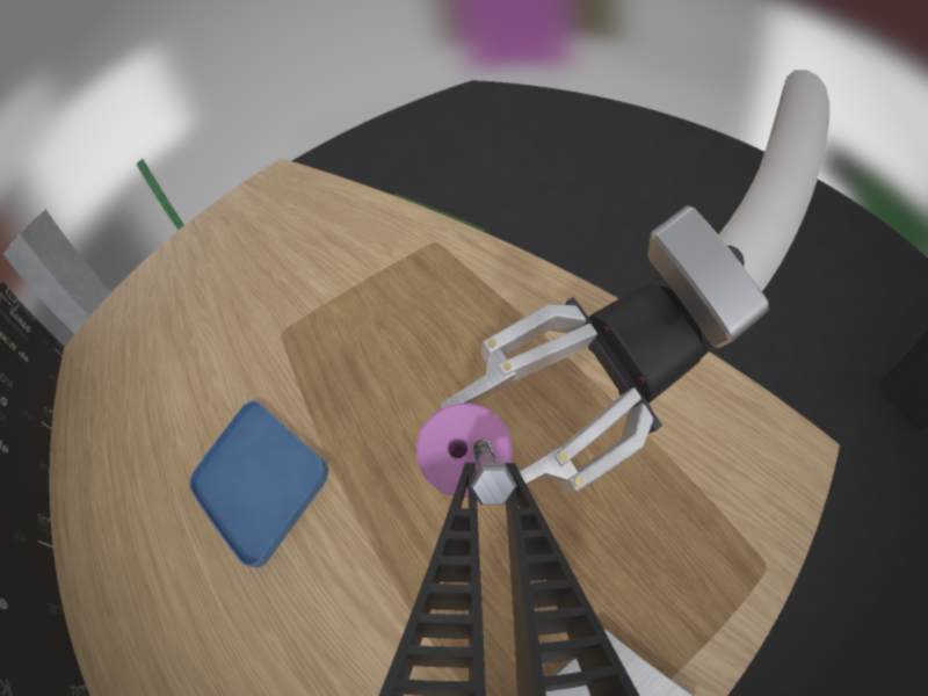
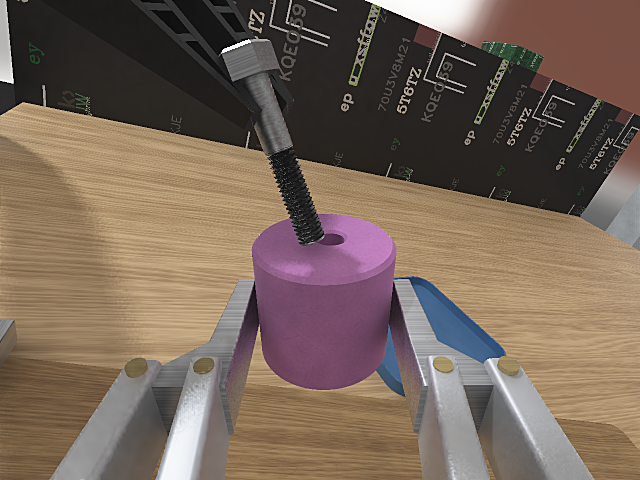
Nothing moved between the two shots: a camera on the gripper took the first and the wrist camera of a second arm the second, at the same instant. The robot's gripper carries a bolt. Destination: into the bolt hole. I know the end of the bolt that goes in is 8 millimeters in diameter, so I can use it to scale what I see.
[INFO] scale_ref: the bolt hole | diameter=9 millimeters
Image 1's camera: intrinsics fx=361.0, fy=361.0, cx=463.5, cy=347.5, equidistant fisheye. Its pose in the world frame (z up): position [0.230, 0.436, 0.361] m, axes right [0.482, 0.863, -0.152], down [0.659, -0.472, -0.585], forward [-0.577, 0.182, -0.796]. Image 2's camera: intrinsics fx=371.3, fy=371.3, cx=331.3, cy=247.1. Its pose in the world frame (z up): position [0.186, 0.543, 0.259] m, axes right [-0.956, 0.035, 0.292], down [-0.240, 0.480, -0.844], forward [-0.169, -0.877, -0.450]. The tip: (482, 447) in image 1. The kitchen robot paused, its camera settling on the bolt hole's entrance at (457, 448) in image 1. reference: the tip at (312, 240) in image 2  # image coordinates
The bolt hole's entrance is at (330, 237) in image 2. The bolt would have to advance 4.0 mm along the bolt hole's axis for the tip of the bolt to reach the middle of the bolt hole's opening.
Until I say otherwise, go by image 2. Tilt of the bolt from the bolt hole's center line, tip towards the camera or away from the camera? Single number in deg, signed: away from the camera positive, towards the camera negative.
-9
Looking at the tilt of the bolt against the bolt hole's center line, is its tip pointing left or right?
Right
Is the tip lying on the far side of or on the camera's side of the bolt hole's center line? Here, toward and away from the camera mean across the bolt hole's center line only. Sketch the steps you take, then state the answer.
Tip at (312, 240), bolt hole at (330, 237)
Gap along the axis ≈ 4.0 mm
Pushed straight in, it lands at (312, 252)
Its miss has a component of 14.9 px towards the camera
Scale that way ≈ 1.58 px/mm
Offset = 14.9 / 1.58 = 9.4 mm
=> Camera's side
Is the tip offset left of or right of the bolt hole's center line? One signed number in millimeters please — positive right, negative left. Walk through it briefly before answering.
Tip at (312, 240), bolt hole at (330, 237)
Gap along the axis ≈ 4.0 mm
Pushed straight in, it lands at (312, 252)
Its miss has a component of 17.6 px left
Scale that way ≈ 3.34 px/mm
Offset = 17.6 / 3.34 = 5.3 mm
=> -5.3
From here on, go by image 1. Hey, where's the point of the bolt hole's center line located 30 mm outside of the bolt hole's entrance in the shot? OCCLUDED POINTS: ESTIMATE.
(455, 439)
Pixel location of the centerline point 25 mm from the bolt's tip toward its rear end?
(486, 463)
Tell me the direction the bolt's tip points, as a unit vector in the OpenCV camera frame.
[-0.02, 0.02, 1.00]
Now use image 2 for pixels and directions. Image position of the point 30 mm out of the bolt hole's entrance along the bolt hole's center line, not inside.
(331, 139)
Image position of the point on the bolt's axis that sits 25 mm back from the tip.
(280, 154)
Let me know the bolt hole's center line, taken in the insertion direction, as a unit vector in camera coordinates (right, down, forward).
[-0.01, 0.88, 0.48]
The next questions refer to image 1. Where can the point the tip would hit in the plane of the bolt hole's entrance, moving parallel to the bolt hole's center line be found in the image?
(481, 448)
